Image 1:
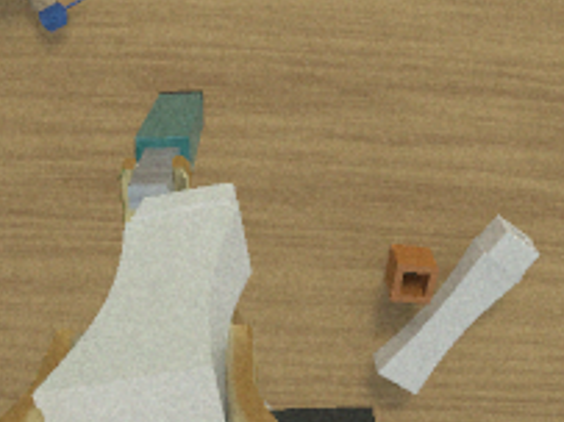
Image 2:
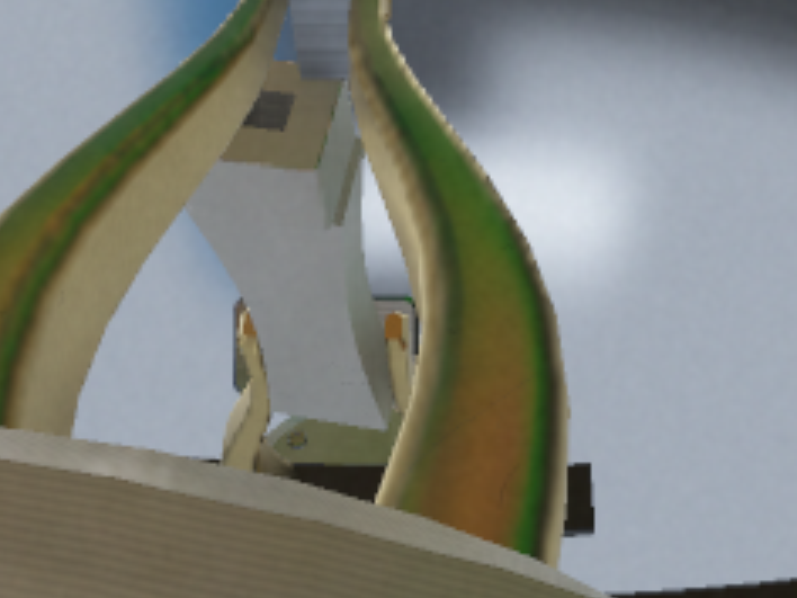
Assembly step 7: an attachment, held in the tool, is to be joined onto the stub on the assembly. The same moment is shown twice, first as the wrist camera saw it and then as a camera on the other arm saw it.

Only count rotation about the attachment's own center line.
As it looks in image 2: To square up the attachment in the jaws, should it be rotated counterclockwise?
Yes

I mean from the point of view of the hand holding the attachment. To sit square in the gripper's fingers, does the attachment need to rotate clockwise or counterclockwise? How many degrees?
Clockwise, 9.1°

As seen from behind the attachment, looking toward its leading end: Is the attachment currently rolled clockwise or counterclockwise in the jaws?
Counterclockwise
